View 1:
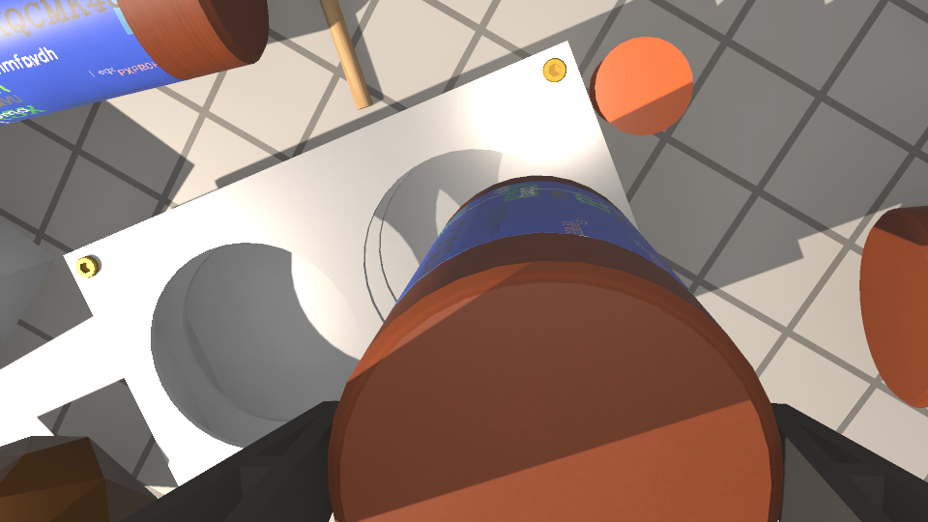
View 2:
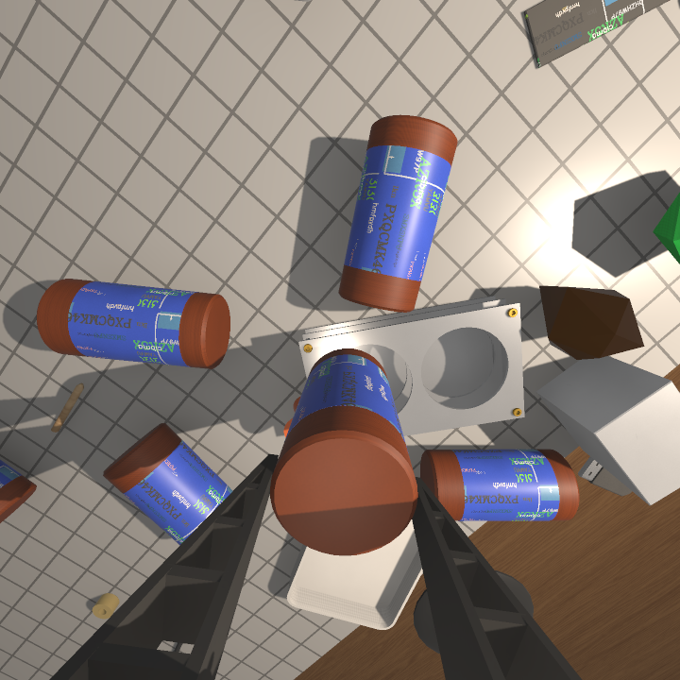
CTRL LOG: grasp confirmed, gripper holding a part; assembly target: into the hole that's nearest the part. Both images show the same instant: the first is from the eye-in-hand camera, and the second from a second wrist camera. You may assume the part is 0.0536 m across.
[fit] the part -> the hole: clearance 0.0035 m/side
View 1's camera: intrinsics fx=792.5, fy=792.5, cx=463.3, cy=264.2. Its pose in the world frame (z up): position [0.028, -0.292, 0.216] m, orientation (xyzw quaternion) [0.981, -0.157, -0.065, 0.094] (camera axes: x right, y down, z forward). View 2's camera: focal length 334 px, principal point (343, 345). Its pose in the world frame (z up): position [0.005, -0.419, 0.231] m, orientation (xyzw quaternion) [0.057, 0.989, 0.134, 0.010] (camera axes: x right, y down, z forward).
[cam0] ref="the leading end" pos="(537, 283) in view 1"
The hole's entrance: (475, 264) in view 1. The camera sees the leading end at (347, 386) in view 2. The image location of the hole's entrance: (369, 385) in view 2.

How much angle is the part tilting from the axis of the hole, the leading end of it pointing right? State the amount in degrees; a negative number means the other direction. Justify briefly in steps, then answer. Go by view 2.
Leading end at (347, 386)
50 mm back along its center line: (346, 422)
If it were straight, that would be at (348, 423)
The difference has a component of 2.1 px left
At about 1.92 px/mm, that's 2.1 / 1.92 = 1.1 mm
Its rear end leans asin(1.1 / 50) = 1° that way, so its leading end points right
Final answer: 1
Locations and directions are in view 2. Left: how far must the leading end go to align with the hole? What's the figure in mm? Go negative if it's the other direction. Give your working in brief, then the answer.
Leading end at (347, 386), hole at (369, 385)
Gap along the axis ≈ 13.3 mm
Pushed straight in, it lands at (347, 378)
Its miss has a component of 21.3 px left
Scale that way ≈ 1.42 px/mm
Offset = 21.3 / 1.42 = 15.0 mm
Final answer: -15.0
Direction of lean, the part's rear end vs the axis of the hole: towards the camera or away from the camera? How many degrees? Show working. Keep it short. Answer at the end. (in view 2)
Leading end at (347, 386)
50 mm back along its center line: (346, 422)
If it were straight, that would be at (348, 423)
The difference has a component of 0.5 px towards the camera
At about 1.74 px/mm, that's 0.5 / 1.74 = 0.3 mm
Its rear end leans asin(0.3 / 50) = 0° that way
Final answer: 0°
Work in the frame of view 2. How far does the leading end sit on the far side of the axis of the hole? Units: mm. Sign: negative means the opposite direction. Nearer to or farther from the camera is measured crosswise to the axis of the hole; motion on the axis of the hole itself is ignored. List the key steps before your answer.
View 2: leading end at (347, 386), hole at (369, 385)
View 1: leading end at (537, 283), hole at (475, 264)
Let g be the gap along the axis, d the offset away from view 2's camera, and s the offset to the right in view 2
s ≈ -15.0 mm
In view 2 it looks -2.1 mm out along the axis: 0.39 g + 0.92 d + 0.08 s = -2.1
In view 1 it looks -1.4 mm out along the axis: 0.22 g - 0.75 d + 0.63 s = -1.4
Solving: g = 13.6 mm, d = -6.7 mm
Final answer: -6.7
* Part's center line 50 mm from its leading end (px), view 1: (541, 343)
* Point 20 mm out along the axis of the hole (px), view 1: (468, 281)
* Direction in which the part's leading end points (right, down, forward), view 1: [0.08, -0.20, 0.98]
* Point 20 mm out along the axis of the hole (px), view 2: (371, 397)
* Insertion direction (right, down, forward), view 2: [0.00, -0.27, 0.96]
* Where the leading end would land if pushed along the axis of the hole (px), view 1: (537, 271)
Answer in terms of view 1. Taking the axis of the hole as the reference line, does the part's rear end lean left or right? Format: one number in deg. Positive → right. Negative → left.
1
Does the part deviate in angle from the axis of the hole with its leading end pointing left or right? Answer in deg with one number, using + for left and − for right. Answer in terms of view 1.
1
